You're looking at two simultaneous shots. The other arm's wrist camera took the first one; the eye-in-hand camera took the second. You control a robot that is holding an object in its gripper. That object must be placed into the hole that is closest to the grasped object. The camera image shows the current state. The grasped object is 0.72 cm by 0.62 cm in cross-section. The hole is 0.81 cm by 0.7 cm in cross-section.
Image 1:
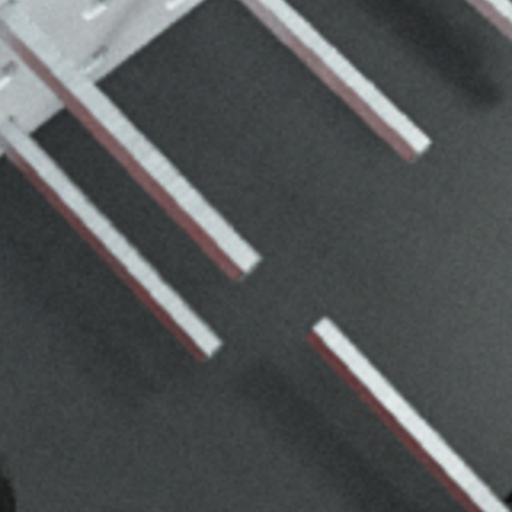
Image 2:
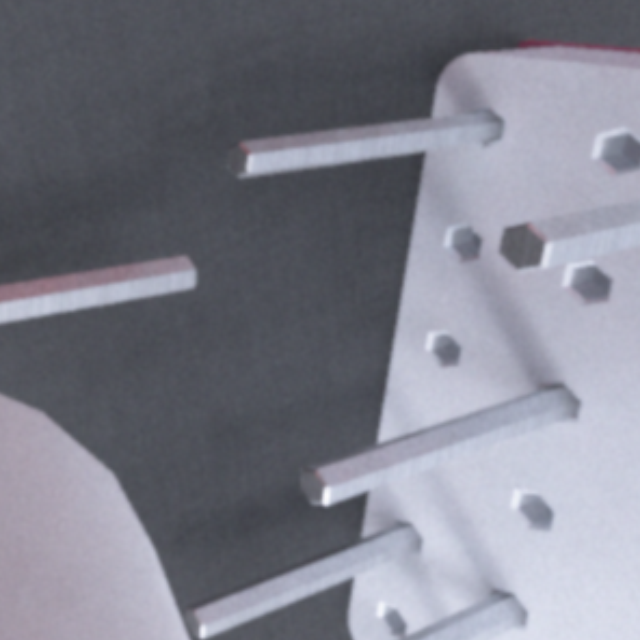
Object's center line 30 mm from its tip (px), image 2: [49, 296]
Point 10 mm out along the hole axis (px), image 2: [433, 249]
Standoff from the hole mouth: 81 mm
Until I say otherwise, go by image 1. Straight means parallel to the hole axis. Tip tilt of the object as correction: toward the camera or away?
As correction, the tip should be tilted 2° away from the camera.
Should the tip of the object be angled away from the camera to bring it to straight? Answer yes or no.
yes
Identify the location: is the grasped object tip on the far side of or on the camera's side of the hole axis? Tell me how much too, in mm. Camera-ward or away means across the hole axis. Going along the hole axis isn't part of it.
Camera's side, 2 mm
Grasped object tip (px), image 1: [315, 326]
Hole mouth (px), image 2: [463, 243]
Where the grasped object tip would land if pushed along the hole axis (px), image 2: [467, 217]
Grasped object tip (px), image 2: [187, 272]
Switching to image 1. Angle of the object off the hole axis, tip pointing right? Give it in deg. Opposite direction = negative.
+1
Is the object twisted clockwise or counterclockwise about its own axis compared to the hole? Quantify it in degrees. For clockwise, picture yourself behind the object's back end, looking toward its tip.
0 degrees
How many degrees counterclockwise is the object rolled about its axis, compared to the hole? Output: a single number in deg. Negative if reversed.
0
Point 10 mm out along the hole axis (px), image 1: [121, 89]
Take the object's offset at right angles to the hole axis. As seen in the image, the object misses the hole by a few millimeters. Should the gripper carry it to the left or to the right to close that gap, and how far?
To the right, 6 mm
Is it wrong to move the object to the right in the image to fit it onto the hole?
No
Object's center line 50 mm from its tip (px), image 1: [478, 500]
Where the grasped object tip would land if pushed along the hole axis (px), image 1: [73, 76]
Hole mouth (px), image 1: [93, 61]
